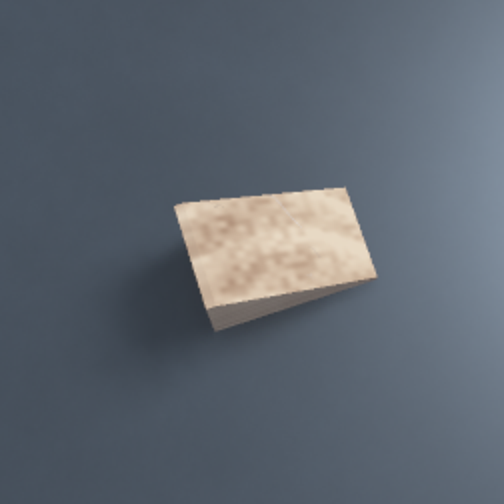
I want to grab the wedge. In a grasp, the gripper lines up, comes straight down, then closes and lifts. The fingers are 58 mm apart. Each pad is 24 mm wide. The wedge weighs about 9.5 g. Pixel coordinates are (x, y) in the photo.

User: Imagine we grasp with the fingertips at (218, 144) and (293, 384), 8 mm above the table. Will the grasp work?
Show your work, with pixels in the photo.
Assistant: Way in: clear.
The fingers overlap it by 24 mm from their tips.
Width at the pads: 22 mm
Once gripped, the pads press on it head-on.
Weight: about 9.5 g
Center of mass: (258, 257), 2 mm horizontally from the middle of where it's gripped
The pads can hold that.
Answer: Yes.
